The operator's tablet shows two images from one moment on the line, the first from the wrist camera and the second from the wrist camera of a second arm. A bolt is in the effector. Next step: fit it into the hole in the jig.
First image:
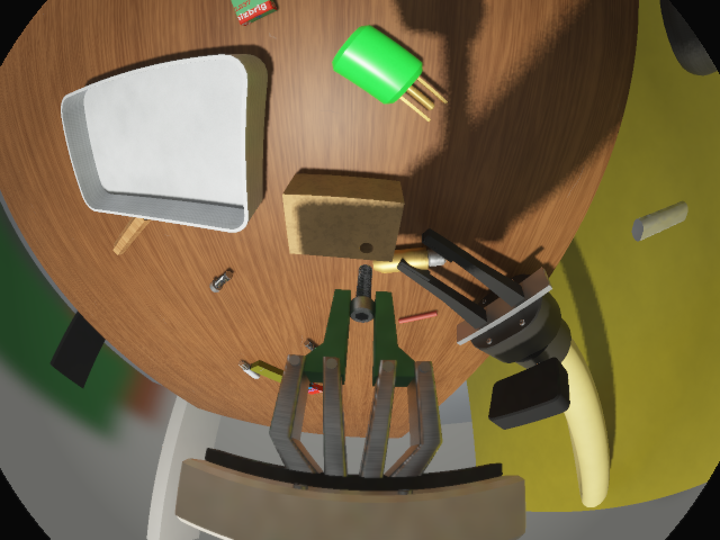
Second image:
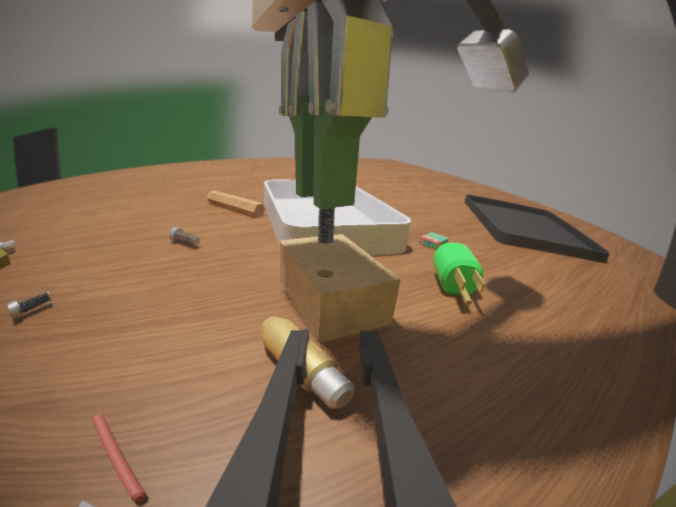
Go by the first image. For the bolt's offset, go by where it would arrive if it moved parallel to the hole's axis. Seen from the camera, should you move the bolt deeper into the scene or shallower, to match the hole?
Shallower
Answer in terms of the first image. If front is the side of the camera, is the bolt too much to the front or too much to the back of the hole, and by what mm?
Too much to the back, 0.9 mm.
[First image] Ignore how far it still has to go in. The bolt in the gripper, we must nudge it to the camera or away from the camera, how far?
To the camera, 0.9 mm.
